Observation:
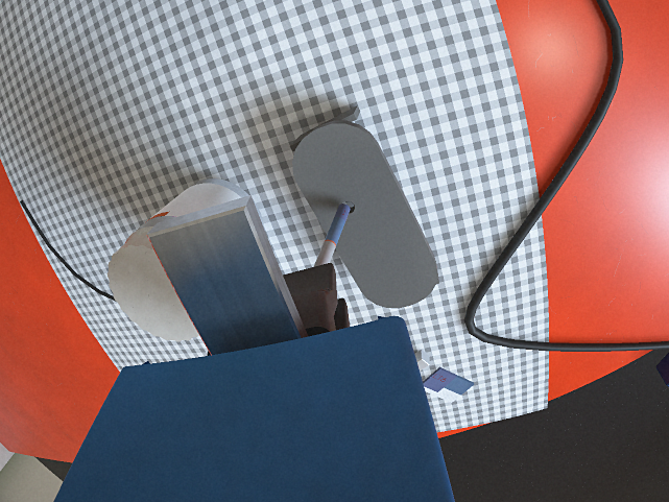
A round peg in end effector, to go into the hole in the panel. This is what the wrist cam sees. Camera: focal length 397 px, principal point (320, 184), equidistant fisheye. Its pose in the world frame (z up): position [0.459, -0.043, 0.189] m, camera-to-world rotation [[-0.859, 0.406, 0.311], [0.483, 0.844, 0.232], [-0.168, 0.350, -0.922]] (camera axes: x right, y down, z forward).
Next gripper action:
Tilt the round peg's back end 4.6° to the right and 21.5° toward the viewer, pivoting on its tip. Move the round peg 1.5 mm to the right. Then push it straight in.
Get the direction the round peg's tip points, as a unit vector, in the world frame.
[-0.30, -0.22, -0.93]
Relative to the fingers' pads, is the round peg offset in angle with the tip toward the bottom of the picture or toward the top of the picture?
Up
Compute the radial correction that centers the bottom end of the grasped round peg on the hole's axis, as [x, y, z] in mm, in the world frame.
[-0.8, 1.3, 0.0]
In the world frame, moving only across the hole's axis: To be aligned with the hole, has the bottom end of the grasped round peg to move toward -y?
No
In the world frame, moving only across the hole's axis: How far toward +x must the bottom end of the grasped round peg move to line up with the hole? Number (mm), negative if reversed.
-0.8
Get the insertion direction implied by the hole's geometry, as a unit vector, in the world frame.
[0.00, 0.00, -1.00]
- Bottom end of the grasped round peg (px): (344, 208)
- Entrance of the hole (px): (347, 207)
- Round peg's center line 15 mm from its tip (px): (334, 232)
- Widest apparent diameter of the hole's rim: 13 px
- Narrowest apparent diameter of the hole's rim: 12 px
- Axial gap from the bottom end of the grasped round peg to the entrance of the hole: 2.7 mm
